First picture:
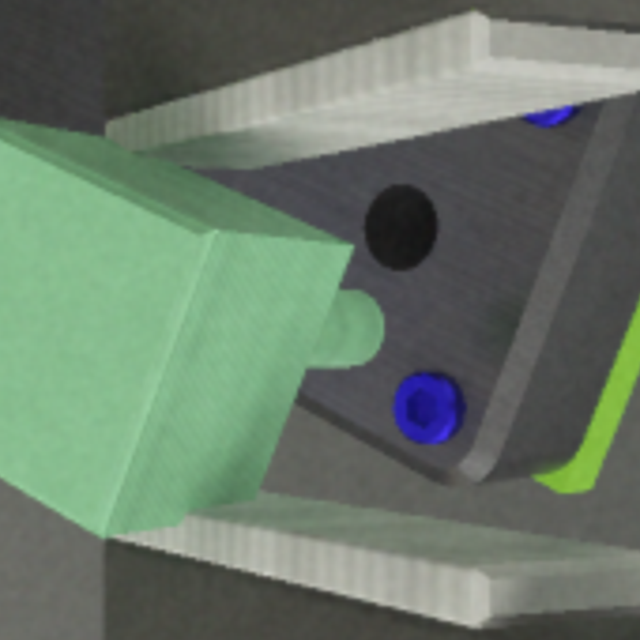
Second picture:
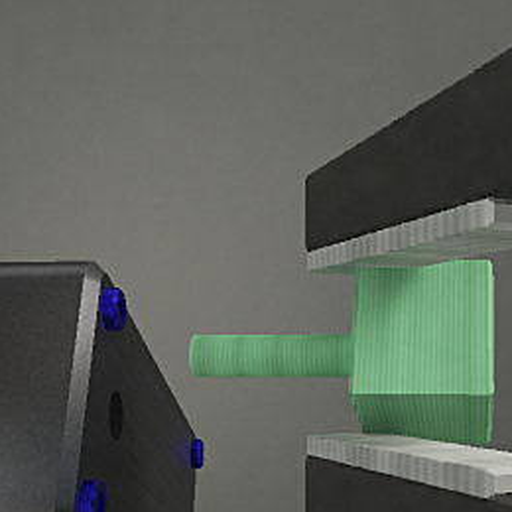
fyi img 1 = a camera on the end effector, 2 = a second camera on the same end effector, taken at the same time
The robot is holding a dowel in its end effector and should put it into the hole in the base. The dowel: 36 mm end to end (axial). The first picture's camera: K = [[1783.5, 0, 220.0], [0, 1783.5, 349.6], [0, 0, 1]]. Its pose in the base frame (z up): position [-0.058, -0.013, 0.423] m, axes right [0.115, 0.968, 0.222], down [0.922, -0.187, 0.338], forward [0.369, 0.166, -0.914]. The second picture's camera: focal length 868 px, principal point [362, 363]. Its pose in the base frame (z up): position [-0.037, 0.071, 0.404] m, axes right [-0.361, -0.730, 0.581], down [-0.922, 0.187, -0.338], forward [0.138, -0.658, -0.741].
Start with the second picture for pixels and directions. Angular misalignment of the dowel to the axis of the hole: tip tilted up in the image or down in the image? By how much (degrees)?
Up, 1°

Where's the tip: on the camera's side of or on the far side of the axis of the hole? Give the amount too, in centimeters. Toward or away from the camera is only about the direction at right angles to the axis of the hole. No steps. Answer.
Camera's side, 0.3 cm

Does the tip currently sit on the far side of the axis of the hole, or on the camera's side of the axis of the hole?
Camera's side

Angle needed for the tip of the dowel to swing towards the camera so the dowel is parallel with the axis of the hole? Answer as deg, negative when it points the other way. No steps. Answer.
8

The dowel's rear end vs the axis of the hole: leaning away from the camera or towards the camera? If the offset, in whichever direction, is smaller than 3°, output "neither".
Towards

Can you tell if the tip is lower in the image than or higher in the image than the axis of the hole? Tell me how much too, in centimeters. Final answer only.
Higher, 0.7 cm

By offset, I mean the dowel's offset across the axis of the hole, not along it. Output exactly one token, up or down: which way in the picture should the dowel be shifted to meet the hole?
down
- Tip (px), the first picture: [349, 327]
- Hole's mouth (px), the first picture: [400, 227]
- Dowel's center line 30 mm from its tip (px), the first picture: [94, 321]
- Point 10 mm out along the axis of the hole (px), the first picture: [321, 222]
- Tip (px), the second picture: [195, 355]
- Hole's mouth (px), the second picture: [116, 415]
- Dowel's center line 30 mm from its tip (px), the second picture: [442, 355]
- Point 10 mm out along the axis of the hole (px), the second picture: [196, 414]
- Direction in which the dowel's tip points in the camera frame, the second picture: [-0.99, 0.00, 0.13]
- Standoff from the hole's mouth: 1.1 cm
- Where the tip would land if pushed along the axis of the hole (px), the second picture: [109, 357]
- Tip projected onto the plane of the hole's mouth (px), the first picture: [432, 326]

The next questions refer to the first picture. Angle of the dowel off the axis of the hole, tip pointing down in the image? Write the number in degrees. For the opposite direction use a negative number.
1
